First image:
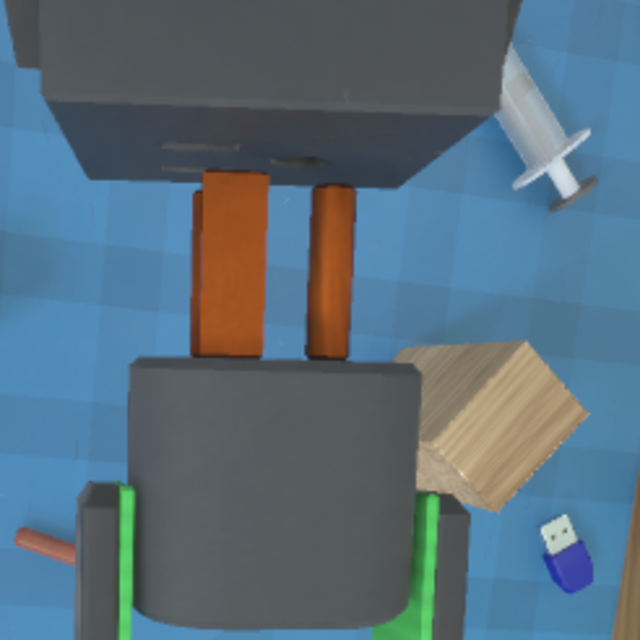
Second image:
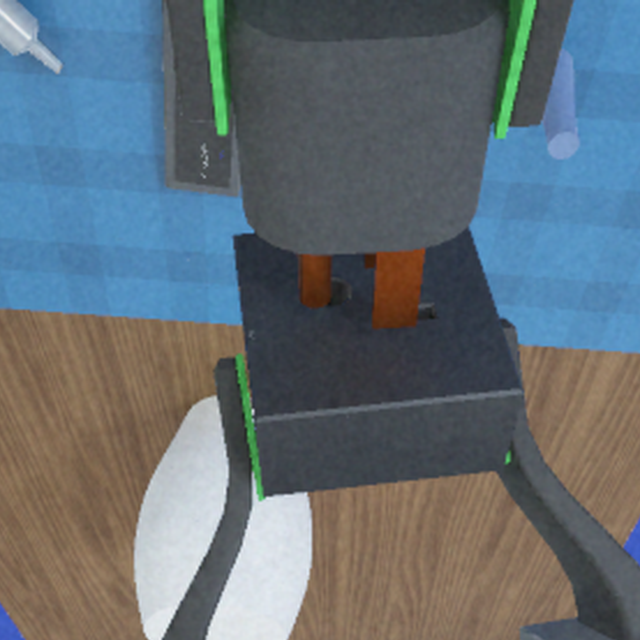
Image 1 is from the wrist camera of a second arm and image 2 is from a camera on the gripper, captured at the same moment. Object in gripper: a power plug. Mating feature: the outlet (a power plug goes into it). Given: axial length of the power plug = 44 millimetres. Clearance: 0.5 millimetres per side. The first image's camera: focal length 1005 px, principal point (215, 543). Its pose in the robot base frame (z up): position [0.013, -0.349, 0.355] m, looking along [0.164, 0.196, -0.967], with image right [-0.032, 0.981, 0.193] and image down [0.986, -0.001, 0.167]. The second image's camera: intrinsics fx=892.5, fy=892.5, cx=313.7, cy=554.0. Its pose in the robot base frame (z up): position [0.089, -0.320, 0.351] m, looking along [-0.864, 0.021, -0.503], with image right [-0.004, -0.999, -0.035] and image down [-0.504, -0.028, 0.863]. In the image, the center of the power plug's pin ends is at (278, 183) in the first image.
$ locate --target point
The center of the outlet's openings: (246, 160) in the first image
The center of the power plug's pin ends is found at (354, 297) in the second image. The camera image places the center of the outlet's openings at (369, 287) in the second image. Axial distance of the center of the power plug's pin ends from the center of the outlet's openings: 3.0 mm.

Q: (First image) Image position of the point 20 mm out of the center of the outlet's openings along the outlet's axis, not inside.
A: (240, 351)
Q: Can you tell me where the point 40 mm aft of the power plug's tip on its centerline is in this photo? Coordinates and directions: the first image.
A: (264, 566)
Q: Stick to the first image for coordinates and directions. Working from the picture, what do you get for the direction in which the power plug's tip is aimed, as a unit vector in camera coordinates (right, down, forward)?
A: [0.02, -0.98, -0.18]
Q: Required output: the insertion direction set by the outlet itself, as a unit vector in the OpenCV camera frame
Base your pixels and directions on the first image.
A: [0.02, -0.98, -0.18]
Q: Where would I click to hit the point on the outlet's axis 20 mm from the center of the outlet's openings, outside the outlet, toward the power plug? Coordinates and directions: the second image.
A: (374, 173)
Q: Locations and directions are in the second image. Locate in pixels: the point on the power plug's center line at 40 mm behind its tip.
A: (363, 19)
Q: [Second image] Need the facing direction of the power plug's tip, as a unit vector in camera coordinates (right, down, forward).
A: [0.01, 0.52, 0.85]
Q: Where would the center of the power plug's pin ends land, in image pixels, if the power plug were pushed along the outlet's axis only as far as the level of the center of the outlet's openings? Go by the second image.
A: (354, 312)
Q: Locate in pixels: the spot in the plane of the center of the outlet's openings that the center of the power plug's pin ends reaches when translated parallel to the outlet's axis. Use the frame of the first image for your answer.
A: (279, 152)
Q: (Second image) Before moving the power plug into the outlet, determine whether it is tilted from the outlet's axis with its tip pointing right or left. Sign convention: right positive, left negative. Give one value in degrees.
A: 0
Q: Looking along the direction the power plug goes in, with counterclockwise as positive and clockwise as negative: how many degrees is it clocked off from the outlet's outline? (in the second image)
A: -4°
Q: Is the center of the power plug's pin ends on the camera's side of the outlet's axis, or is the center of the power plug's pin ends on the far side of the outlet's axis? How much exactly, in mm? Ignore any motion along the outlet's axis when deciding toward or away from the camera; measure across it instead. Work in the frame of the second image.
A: Camera's side, 5.5 mm
